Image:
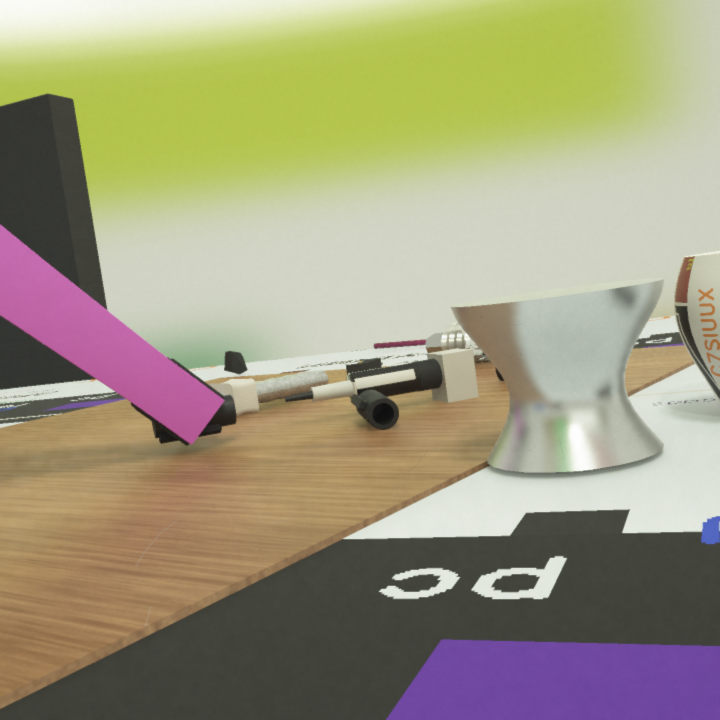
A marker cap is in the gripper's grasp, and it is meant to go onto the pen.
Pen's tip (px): [285, 399]
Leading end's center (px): [233, 409]
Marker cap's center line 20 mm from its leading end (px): [181, 418]
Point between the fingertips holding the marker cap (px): [201, 418]
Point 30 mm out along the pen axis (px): [211, 412]
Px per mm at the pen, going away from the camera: 0.6
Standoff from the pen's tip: 21.9 mm
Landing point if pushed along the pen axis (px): [287, 399]
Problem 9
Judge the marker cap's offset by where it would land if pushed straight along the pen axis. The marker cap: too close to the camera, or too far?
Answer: Too close
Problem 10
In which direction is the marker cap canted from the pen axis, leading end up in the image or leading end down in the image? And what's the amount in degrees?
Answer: 0°
